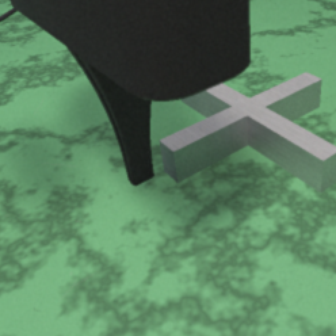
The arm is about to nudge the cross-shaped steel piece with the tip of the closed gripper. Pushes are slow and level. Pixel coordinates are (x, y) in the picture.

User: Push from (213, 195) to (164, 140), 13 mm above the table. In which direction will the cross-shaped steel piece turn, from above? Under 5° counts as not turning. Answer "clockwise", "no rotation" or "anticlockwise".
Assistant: clockwise
